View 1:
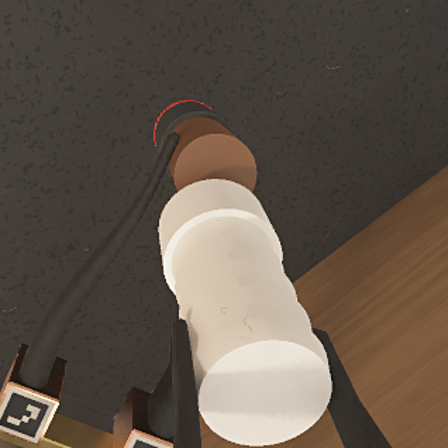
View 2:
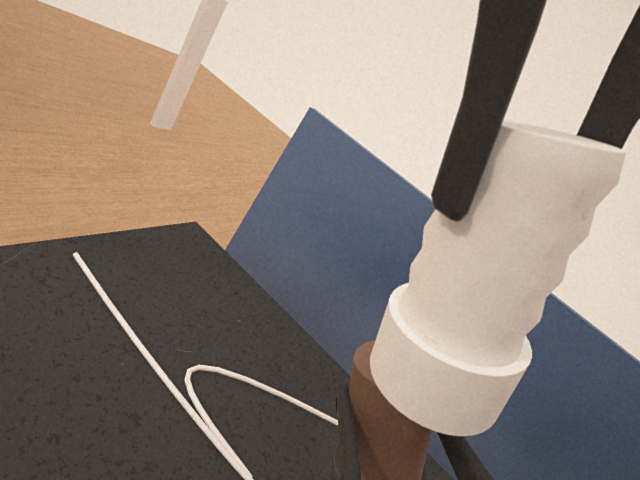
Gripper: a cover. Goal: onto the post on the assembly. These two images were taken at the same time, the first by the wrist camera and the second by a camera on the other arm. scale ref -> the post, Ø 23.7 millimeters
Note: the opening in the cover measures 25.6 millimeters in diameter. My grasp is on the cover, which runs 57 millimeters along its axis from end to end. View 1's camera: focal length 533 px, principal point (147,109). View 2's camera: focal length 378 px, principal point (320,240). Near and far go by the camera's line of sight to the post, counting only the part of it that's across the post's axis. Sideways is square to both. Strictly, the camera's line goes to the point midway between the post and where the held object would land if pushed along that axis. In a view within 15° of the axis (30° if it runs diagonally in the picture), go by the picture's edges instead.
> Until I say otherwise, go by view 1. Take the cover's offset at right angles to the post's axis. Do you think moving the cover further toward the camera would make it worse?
No
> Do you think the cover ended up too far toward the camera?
No
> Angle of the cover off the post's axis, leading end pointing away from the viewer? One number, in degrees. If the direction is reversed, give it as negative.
-10
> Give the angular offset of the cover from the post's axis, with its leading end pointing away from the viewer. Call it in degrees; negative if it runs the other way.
-10
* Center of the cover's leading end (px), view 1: (211,227)
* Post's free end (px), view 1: (215,174)
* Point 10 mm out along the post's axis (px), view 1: (222,183)
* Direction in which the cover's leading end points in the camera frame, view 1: [-0.05, -0.31, 0.95]
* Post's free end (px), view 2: (398,363)
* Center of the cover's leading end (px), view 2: (432,377)
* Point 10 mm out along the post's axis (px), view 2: (404,330)
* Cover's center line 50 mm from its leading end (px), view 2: (525,169)
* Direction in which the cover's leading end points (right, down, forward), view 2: [-0.19, 0.88, 0.44]
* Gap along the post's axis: 6 mm
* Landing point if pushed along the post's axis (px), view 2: (428,398)
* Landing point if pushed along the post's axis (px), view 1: (208,220)
